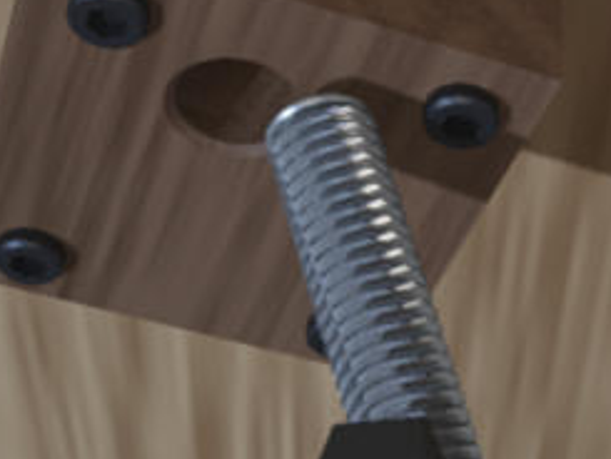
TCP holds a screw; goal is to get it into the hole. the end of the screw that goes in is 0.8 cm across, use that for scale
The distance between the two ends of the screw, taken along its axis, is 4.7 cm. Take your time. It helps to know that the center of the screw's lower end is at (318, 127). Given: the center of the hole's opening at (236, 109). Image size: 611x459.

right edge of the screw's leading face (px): (370, 121)
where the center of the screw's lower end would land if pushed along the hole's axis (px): (320, 103)

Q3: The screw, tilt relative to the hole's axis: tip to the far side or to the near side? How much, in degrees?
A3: near side, 2°

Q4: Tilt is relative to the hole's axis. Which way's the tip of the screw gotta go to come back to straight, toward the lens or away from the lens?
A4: Away
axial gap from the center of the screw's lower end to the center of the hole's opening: 2.3 mm
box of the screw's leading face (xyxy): [265, 91, 370, 161]
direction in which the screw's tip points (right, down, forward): [-0.30, -0.83, 0.47]
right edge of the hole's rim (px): (298, 117)

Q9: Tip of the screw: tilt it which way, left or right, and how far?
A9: 18° to the right

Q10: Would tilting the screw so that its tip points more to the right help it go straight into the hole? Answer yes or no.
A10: yes
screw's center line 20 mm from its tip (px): (390, 361)
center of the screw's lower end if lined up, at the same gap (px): (232, 133)

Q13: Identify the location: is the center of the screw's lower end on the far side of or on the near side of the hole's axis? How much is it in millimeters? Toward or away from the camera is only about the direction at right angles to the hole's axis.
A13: near side, 1.8 mm

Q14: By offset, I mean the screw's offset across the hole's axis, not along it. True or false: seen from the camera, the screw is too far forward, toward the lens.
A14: True
